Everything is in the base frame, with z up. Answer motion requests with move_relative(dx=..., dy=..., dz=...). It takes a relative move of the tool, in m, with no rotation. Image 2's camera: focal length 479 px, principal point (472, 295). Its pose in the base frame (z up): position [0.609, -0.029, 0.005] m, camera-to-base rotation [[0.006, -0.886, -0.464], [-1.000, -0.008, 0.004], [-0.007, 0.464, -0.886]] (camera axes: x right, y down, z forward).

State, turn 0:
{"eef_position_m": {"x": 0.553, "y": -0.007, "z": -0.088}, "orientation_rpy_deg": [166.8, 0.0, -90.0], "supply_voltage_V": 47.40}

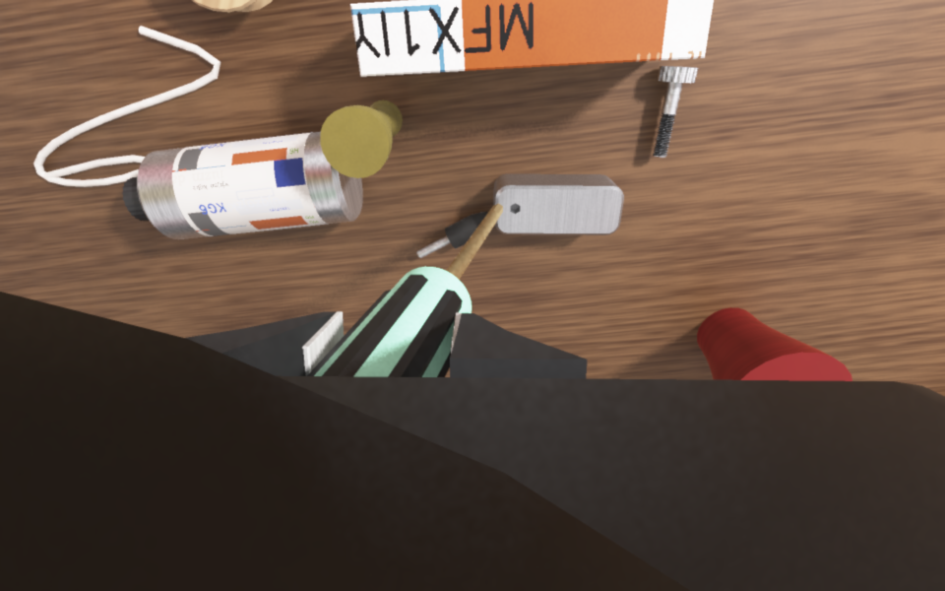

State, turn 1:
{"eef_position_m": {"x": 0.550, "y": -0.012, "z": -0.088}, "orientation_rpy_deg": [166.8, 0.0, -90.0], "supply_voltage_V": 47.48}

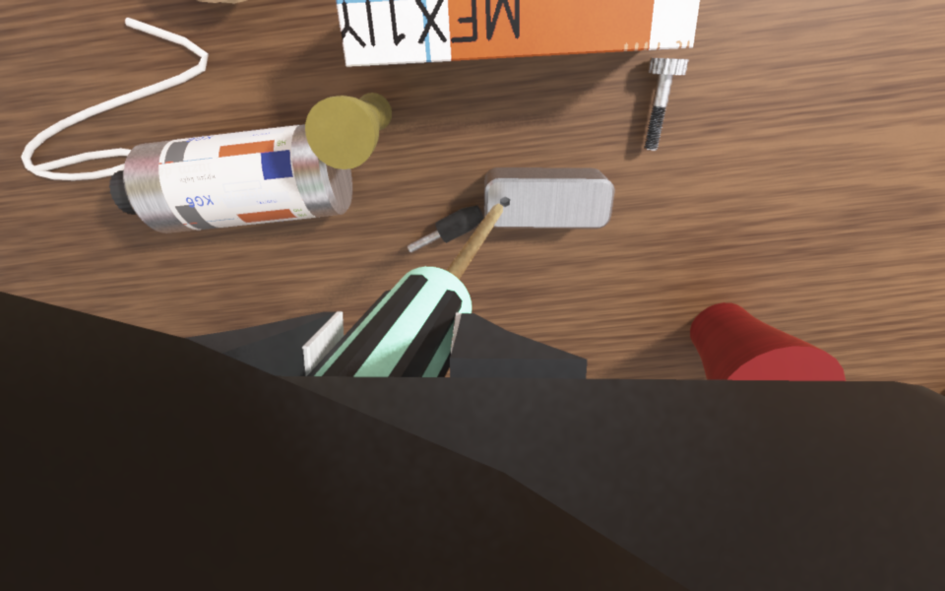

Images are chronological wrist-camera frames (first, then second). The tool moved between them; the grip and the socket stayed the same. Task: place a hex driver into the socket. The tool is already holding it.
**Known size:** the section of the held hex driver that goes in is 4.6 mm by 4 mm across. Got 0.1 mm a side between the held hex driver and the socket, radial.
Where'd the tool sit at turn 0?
{"x": 0.553, "y": -0.007, "z": -0.088}
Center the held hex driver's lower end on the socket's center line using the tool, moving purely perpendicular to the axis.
move_relative(dx=0.000, dy=-0.003, dz=0.000)
